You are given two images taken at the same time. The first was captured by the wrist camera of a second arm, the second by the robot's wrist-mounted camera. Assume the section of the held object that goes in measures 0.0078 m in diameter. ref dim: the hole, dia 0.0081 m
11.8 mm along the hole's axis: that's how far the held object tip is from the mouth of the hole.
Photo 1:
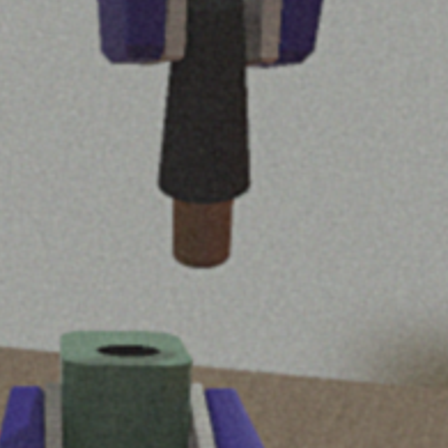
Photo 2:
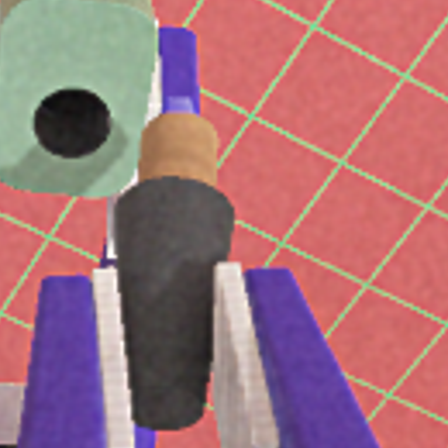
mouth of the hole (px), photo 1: [128, 350]
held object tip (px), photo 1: [201, 255]
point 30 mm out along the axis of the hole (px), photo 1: [135, 109]
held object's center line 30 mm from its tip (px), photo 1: [209, 22]
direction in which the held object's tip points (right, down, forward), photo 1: [0.04, 0.77, 0.64]
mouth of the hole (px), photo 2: [72, 123]
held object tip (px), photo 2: [179, 136]
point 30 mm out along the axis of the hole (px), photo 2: [83, 268]
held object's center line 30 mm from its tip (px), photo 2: [163, 386]
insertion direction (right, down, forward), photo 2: [-0.04, -0.57, 0.82]
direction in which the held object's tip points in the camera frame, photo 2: [0.08, -0.83, 0.55]
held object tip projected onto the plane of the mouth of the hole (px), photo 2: [169, 86]
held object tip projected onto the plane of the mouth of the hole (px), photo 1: [196, 343]
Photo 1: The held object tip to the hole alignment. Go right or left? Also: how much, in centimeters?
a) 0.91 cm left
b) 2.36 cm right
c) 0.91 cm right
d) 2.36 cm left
a
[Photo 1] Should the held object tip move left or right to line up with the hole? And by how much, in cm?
left, 0.91 cm
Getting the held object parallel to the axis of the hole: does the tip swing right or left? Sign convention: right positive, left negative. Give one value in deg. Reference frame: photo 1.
-2
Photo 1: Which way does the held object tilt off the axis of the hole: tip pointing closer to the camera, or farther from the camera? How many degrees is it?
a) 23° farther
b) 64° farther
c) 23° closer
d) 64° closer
a
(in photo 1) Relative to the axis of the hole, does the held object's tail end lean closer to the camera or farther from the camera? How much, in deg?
closer, 23°
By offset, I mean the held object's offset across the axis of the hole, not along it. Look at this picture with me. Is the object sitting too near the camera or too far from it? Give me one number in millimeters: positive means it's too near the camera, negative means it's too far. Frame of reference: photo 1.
-6.6 mm
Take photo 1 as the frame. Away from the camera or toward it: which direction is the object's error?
Away from the camera.
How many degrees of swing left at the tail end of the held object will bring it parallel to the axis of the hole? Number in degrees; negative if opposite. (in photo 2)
-10
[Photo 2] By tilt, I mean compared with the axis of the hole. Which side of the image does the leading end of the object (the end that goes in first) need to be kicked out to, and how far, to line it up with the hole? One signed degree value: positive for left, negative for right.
10°
